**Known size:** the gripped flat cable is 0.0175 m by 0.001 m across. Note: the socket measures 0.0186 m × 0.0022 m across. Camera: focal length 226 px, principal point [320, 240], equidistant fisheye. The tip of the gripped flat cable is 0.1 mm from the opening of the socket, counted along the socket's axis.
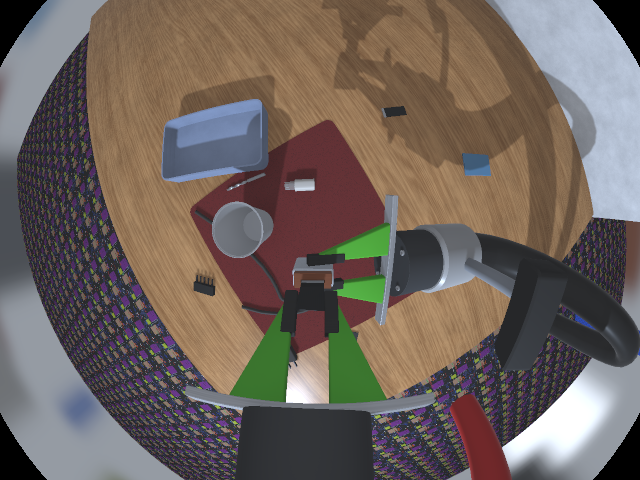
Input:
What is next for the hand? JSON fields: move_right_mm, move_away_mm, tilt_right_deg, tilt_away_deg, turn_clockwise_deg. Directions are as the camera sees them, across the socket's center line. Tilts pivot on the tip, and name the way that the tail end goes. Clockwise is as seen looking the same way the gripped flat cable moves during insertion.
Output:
{"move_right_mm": 0.0, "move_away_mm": 0.0, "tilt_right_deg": 0, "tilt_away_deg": 0, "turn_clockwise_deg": 0}
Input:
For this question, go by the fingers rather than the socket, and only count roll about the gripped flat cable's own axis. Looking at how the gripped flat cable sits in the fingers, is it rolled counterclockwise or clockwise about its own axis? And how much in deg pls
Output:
0°
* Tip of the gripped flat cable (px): [312, 281]
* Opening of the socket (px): [312, 281]
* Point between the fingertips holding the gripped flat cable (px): [311, 293]
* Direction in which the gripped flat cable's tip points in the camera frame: [0.01, -0.25, 0.97]
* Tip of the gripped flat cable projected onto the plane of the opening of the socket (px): [312, 281]
